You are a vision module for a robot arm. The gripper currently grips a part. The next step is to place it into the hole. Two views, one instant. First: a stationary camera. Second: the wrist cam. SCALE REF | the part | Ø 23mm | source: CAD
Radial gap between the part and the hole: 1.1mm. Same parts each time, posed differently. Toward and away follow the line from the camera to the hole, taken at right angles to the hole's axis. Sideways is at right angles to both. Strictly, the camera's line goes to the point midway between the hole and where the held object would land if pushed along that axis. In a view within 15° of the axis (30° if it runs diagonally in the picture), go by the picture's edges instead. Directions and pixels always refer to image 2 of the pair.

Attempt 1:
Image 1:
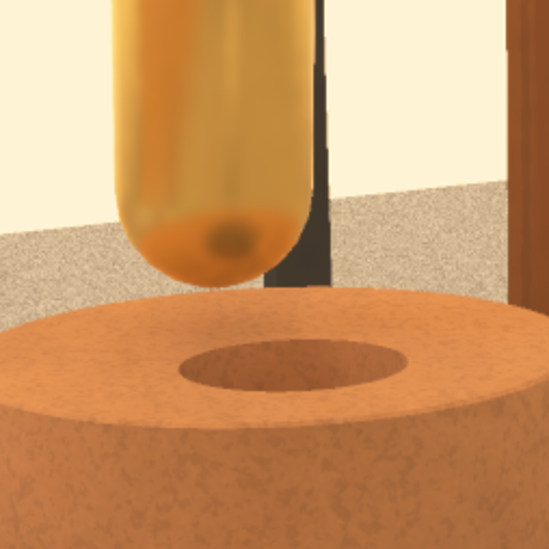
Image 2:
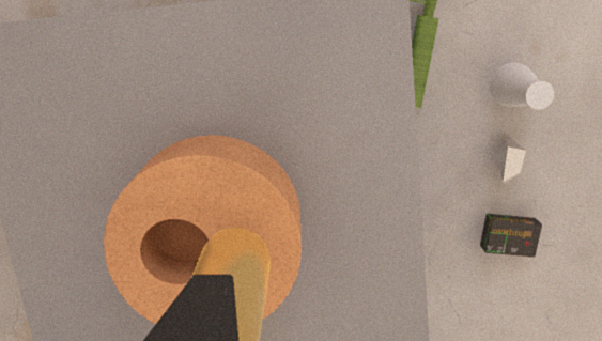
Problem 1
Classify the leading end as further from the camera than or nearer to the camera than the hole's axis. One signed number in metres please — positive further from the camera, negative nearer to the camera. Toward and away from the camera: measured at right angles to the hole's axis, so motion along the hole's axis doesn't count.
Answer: -0.011

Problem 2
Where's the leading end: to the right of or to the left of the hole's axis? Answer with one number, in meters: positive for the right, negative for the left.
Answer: 0.020

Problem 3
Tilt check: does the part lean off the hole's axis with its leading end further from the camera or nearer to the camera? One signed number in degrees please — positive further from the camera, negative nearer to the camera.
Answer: -2

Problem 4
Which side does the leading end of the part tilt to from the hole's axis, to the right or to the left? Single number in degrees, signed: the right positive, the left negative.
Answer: 1

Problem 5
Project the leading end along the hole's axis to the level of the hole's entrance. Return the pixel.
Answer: (240, 242)

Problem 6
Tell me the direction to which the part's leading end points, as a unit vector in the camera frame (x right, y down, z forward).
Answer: [-0.03, -0.31, 0.95]

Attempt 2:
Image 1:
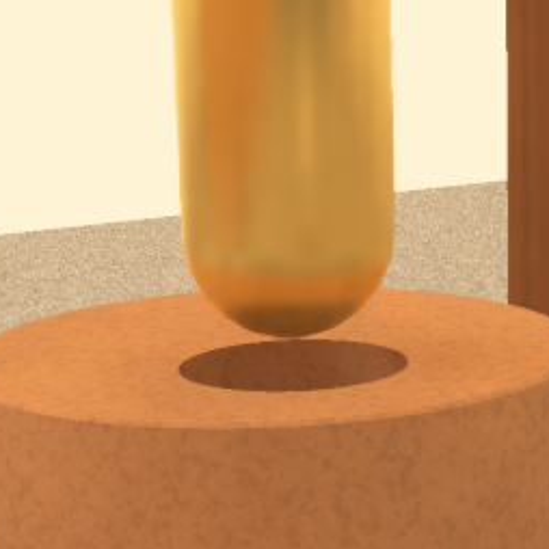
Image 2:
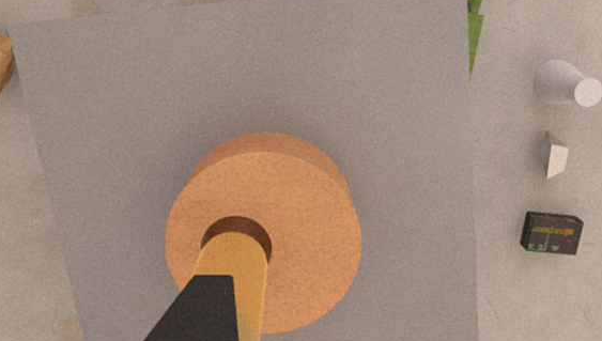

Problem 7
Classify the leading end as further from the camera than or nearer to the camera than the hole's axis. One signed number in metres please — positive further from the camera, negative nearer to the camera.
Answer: 0.000

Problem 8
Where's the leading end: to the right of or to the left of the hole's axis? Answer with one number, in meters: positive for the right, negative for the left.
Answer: 0.000

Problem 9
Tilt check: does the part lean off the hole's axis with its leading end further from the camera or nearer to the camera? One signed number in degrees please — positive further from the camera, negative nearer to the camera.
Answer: 0

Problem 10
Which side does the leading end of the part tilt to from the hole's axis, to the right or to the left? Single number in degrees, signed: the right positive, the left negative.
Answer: 0

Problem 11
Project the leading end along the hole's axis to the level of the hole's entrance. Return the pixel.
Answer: (236, 249)

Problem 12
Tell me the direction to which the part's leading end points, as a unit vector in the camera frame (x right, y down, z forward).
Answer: [-0.05, -0.28, 0.96]

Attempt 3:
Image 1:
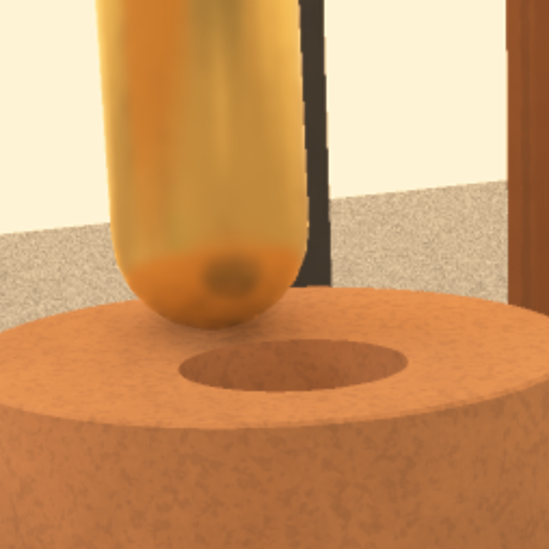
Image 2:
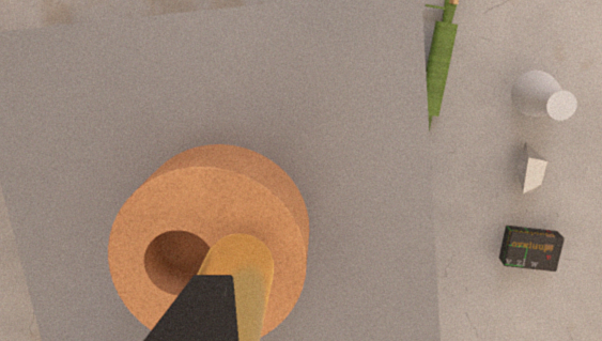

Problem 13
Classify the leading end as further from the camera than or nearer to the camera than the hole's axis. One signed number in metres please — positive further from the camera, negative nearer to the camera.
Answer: -0.013

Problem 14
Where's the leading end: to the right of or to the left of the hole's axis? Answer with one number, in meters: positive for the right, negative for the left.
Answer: 0.019

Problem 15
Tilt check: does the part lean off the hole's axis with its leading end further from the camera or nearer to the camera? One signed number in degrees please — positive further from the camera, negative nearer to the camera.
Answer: 1

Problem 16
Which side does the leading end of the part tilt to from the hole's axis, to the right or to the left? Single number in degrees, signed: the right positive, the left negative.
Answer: 0

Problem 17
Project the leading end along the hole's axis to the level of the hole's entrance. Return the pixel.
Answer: (243, 254)

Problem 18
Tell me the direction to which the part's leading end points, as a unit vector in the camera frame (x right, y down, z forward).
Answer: [0.00, -0.27, 0.96]

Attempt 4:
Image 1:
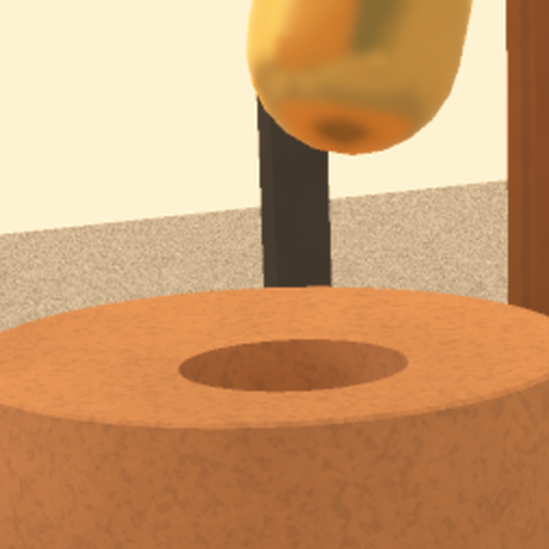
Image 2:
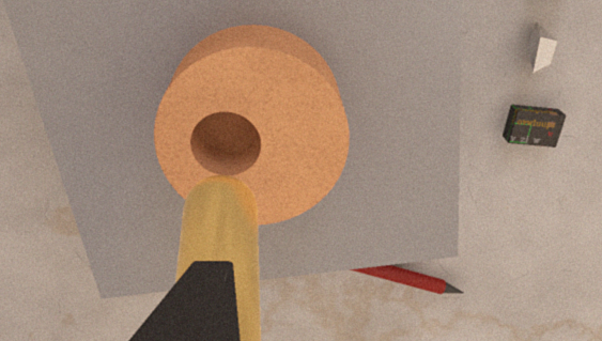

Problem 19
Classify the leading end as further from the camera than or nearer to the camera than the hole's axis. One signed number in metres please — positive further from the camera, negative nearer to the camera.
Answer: 0.005

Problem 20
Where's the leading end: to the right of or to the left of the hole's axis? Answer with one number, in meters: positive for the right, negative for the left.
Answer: 0.001

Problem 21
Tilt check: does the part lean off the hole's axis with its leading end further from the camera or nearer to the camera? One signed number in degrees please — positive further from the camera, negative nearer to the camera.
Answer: -13

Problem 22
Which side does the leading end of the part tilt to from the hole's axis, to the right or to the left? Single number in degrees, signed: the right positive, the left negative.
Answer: -5

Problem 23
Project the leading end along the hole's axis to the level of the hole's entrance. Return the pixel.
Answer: (226, 157)

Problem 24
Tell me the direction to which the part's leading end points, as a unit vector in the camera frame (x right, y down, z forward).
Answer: [-0.11, -0.65, 0.75]

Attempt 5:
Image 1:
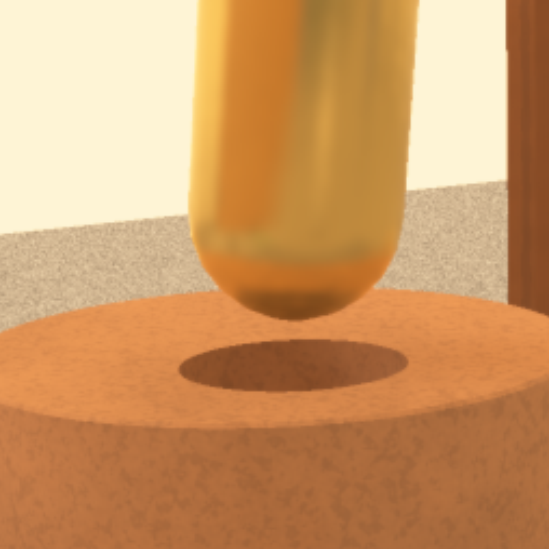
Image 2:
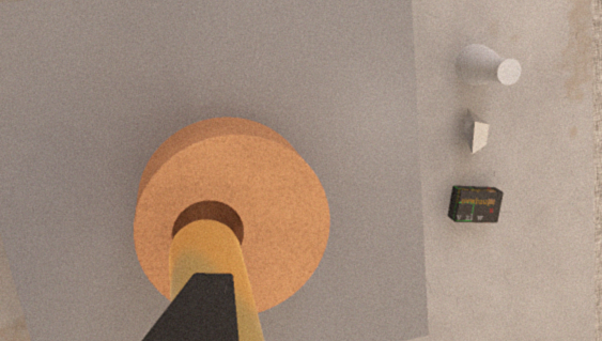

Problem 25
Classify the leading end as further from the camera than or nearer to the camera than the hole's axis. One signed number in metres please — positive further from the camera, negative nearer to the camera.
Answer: -0.001

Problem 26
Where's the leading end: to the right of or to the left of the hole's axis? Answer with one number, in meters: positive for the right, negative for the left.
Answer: -0.002

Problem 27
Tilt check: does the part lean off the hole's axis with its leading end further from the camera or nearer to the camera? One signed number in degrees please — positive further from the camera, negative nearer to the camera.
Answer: -5

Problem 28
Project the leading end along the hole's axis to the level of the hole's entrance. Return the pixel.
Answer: (202, 232)

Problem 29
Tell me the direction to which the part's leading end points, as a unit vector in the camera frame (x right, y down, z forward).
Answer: [-0.25, -0.36, 0.90]
